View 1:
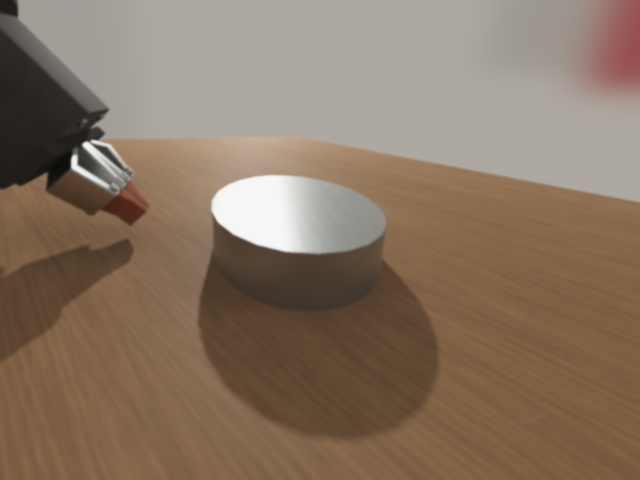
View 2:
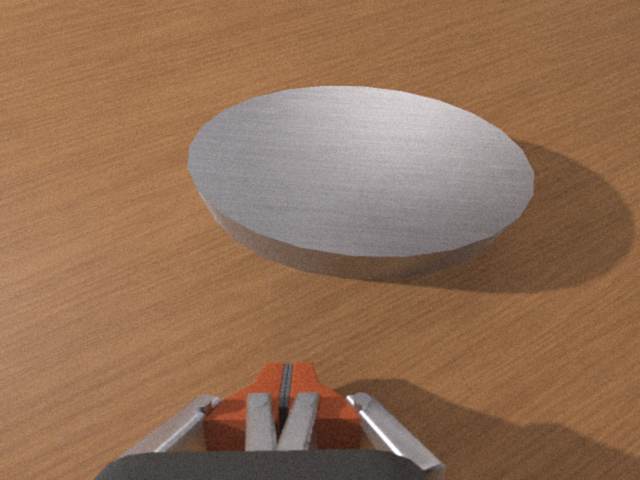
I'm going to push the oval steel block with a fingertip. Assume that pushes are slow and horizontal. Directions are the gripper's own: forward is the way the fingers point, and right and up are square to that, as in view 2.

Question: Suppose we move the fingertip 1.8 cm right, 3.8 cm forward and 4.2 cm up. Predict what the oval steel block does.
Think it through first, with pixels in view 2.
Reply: The push goes from [289, 377] to [337, 227].
In view 2, it goes mostly up.
The center of mass is at [354, 177].
The push's line passes through the center of mass.
Pushing up, through the center of mass, slides it with almost no turn.
Answer: It slides along with almost no turn.
